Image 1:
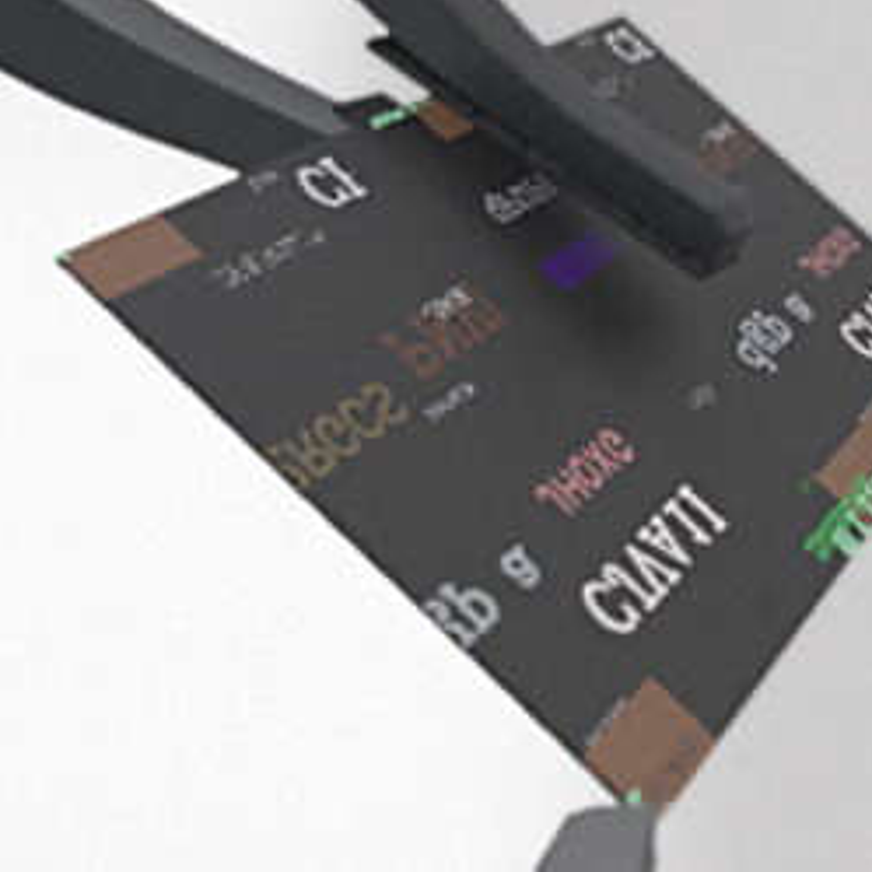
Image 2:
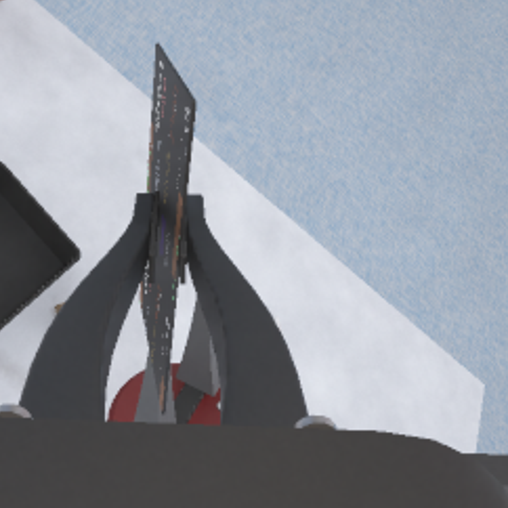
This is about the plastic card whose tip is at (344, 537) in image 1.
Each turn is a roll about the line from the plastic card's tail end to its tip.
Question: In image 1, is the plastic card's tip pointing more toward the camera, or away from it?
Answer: toward
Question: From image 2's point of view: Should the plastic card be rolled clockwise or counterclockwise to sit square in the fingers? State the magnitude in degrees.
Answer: clockwise, 10°
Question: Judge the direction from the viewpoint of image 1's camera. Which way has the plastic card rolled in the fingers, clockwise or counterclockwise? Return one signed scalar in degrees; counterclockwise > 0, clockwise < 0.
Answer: -10
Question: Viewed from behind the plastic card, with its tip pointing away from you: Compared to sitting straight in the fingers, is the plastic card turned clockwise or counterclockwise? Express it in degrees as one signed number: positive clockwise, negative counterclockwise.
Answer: -10
